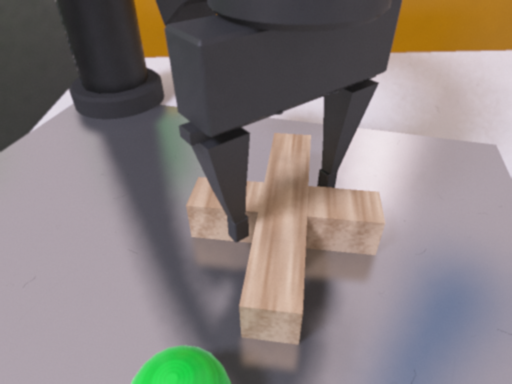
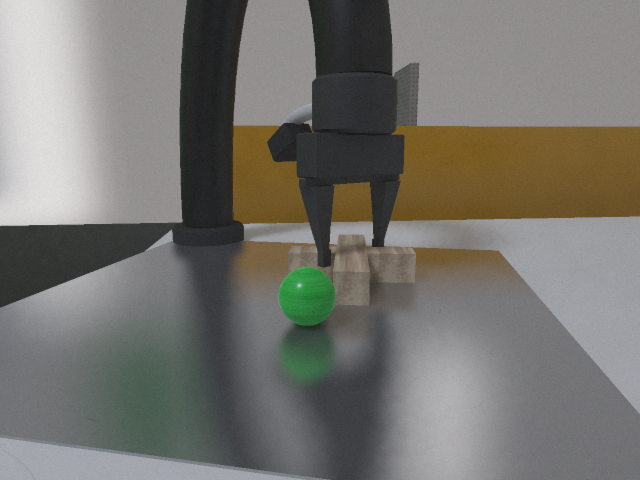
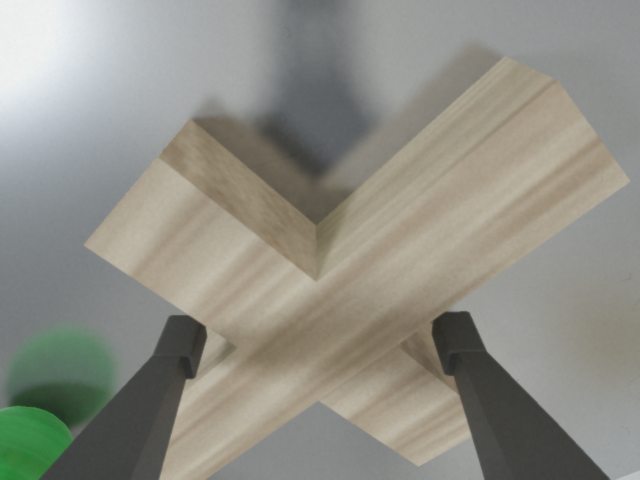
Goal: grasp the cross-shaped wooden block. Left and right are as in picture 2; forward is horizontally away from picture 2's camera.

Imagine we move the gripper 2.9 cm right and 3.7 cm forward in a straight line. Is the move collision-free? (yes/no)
no
